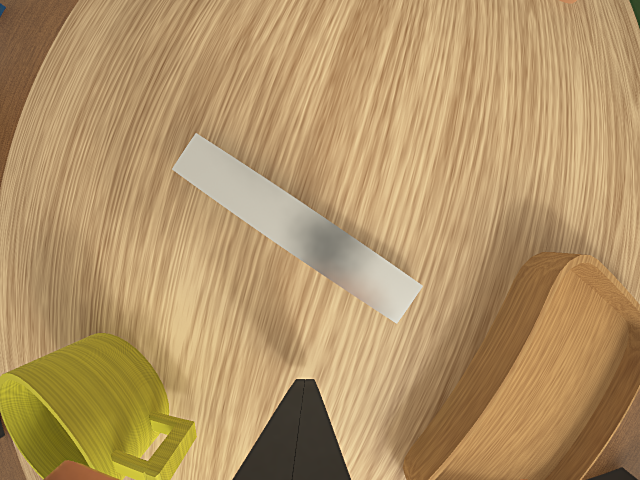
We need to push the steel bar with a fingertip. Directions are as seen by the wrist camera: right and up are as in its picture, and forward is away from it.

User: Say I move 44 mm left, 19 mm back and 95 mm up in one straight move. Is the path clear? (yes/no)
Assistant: yes
